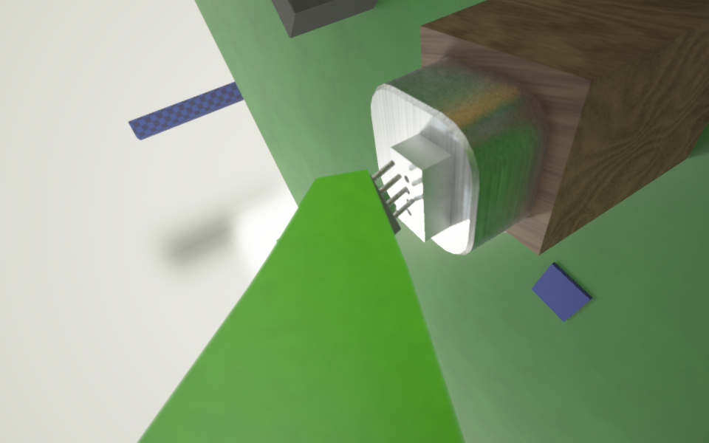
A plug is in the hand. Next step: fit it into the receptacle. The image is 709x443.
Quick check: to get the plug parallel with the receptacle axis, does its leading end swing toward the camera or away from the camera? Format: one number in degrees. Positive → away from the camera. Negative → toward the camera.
-1
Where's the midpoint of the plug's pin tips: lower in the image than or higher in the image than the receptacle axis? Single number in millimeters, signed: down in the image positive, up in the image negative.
-3.5
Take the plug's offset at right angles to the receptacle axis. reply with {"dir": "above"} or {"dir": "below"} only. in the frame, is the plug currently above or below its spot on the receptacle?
{"dir": "above"}
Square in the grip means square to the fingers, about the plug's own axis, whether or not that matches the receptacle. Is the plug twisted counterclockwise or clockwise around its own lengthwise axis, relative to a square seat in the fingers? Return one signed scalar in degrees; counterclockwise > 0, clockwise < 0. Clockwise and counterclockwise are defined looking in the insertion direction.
22
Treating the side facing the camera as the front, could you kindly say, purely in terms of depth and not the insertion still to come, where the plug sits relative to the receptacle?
In front of it
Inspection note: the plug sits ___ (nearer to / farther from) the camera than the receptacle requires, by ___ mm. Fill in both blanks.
Nearer to, 4.2 mm
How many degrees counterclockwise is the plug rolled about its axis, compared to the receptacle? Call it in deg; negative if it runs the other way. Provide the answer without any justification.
22
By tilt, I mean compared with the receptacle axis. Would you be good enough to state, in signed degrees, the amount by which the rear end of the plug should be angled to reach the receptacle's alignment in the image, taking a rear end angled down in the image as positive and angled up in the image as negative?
-12°
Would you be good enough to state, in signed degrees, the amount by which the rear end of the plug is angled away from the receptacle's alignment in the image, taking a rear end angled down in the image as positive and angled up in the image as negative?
+12°
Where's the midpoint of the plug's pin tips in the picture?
(403, 181)
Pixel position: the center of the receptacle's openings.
(408, 196)
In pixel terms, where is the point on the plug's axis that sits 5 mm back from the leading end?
(387, 195)
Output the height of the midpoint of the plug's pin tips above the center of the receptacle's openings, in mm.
1.2
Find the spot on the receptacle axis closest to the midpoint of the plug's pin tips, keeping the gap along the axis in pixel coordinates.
(403, 199)
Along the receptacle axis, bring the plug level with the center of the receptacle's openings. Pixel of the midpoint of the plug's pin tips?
(407, 179)
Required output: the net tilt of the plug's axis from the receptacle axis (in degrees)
12
